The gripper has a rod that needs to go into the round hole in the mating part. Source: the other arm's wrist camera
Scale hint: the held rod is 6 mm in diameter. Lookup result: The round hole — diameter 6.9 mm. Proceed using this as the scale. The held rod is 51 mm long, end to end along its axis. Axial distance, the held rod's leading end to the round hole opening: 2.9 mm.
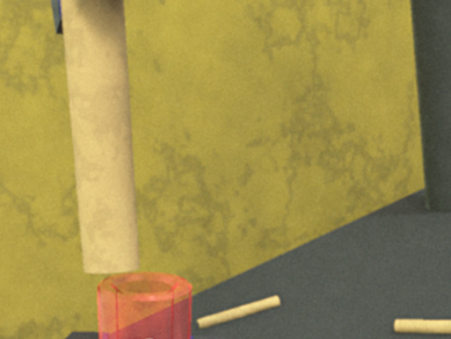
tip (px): [112, 269]
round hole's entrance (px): [144, 283]
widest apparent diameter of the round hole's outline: 58 px
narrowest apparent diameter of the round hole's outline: 16 px
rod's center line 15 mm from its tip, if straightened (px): [107, 117]
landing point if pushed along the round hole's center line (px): [112, 295]

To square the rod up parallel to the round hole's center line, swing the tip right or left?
left

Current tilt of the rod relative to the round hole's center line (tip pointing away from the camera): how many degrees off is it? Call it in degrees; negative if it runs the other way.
-8

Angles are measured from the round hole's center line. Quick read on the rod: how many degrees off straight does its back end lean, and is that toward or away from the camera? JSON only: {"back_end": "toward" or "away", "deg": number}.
{"back_end": "away", "deg": 8}

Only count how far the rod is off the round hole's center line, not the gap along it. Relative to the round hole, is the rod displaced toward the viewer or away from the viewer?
Toward the viewer

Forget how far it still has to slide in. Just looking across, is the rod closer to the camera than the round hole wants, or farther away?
closer

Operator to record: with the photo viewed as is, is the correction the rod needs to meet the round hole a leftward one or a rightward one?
Rightward

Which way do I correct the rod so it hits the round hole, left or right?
right
